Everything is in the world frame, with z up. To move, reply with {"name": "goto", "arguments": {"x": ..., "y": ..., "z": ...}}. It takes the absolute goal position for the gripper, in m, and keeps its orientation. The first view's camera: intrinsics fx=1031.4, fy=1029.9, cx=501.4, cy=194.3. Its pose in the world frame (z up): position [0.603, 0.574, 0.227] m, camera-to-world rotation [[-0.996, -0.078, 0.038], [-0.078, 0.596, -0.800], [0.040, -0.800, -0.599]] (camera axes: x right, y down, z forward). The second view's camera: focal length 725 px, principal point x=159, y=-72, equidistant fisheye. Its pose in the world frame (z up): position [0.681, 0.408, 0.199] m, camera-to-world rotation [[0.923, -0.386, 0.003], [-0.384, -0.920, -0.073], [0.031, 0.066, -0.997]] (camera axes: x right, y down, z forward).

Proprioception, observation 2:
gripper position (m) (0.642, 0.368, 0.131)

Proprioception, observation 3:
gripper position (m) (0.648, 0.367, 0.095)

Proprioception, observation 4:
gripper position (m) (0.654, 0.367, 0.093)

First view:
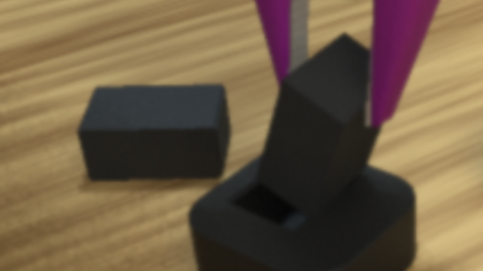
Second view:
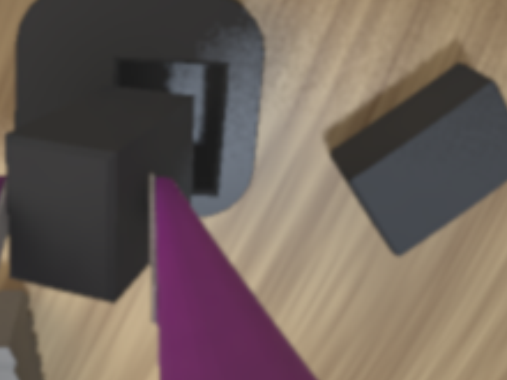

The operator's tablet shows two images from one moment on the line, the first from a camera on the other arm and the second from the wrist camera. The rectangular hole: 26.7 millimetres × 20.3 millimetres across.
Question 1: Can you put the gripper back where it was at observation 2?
{"name": "goto", "arguments": {"x": 0.642, "y": 0.368, "z": 0.131}}
